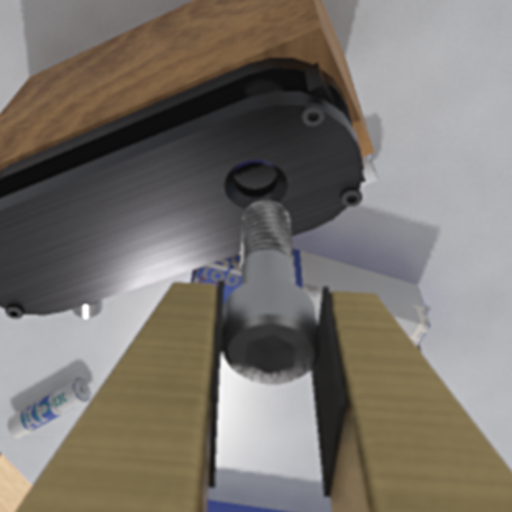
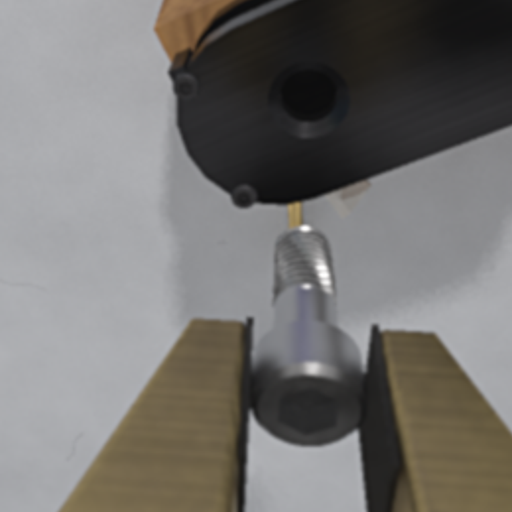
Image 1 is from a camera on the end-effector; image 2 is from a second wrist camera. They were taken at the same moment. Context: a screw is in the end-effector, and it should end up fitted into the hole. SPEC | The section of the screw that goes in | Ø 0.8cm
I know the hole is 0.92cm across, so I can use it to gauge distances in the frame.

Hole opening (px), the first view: [255, 185]
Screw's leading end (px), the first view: [265, 219]
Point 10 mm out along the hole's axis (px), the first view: [257, 216]
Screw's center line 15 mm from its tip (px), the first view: [267, 280]
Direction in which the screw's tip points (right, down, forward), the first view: [0.09, -0.49, 0.87]
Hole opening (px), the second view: [308, 100]
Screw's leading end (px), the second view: [302, 248]
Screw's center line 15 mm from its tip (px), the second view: [305, 322]
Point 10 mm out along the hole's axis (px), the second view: [309, 125]
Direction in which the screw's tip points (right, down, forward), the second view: [0.09, -0.49, 0.87]
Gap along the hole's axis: 25.1 mm
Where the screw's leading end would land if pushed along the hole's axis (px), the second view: [302, 167]
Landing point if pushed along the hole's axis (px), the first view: [260, 137]

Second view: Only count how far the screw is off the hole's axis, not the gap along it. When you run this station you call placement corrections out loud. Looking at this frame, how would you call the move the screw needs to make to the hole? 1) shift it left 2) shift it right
2

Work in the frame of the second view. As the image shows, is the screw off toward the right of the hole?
No

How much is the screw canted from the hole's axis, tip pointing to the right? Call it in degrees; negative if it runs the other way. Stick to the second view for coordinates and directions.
-1

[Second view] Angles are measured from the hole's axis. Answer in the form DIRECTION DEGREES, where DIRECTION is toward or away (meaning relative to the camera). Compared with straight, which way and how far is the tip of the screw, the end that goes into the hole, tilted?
toward 4

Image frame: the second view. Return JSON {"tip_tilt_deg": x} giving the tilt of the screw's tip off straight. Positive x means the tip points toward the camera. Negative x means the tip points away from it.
{"tip_tilt_deg": 4}

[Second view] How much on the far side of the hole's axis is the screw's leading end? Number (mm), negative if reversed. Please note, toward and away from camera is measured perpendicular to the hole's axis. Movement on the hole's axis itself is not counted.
+11.9

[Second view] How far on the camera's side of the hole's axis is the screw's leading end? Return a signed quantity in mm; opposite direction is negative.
-11.9

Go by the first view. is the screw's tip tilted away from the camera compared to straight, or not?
yes
